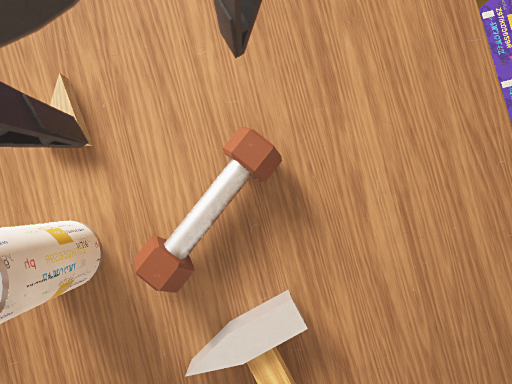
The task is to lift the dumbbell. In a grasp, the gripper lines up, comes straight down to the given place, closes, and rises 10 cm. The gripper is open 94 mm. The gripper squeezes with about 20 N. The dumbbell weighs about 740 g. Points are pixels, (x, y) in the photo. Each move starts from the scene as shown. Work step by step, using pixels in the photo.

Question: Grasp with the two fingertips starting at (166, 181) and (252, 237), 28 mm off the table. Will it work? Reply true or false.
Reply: Way in: clear.
The fingers overlap it by 6 mm from their tips.
They meet a corner or a slope.
That's too steep for friction to hold.
Answer: false

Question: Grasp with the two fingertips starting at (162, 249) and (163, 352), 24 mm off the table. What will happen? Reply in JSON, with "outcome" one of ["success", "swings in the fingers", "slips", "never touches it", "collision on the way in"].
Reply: Way in: a finger hits the dumbbell at (152, 251).
Answer: {"outcome": "collision on the way in"}
